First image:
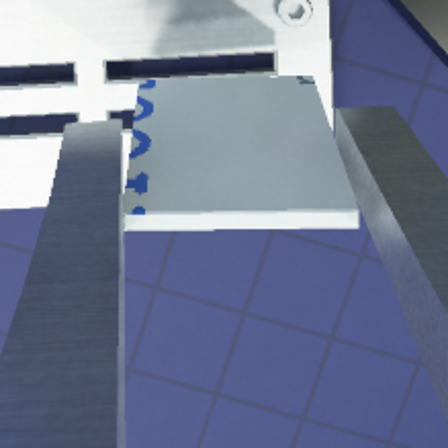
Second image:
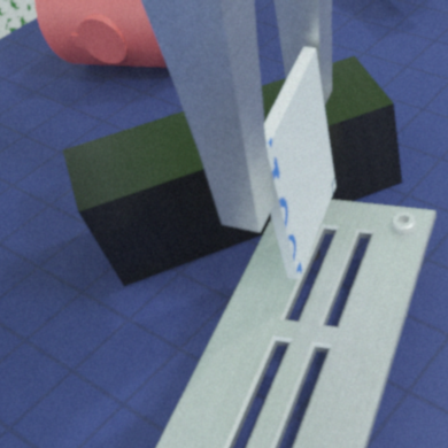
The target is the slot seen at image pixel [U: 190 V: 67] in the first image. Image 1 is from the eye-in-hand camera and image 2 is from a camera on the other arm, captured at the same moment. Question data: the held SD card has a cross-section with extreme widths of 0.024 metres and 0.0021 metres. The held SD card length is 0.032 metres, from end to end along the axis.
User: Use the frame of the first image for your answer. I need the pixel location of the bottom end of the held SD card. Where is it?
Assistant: (225, 83)
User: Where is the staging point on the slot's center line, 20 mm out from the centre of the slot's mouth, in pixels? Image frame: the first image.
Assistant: (202, 122)
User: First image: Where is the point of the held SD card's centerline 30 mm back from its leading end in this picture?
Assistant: (238, 209)
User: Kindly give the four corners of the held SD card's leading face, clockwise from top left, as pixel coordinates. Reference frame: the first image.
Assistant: (138, 79), (312, 74), (313, 88), (139, 93)
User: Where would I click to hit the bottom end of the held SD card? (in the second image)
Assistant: (312, 230)
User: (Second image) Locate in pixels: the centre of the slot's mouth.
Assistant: (311, 270)
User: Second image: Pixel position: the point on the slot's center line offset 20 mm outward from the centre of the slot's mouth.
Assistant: (289, 193)
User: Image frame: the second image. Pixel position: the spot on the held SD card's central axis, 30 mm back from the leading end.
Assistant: (288, 104)
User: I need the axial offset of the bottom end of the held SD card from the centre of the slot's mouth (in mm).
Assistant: 7 mm
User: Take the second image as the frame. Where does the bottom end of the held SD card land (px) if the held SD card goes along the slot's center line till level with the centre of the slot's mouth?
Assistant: (319, 255)
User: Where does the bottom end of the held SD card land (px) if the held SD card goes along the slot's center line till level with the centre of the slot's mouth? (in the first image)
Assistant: (220, 67)
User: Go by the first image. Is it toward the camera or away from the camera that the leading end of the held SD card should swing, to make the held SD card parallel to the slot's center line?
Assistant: away
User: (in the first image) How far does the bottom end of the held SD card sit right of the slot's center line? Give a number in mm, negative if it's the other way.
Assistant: 4
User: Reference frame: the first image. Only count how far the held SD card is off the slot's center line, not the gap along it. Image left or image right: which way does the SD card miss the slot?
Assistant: Image right
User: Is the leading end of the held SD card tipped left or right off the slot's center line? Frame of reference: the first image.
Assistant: right
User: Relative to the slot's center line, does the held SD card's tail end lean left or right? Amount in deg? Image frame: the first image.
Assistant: left, 4.9 deg
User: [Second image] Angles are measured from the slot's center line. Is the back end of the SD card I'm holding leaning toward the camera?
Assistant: Yes.
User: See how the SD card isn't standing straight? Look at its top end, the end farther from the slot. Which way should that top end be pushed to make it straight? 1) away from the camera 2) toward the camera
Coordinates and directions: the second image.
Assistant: 1
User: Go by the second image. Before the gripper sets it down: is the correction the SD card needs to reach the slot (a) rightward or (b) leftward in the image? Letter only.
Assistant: b
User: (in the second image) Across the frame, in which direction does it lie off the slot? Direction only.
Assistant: right
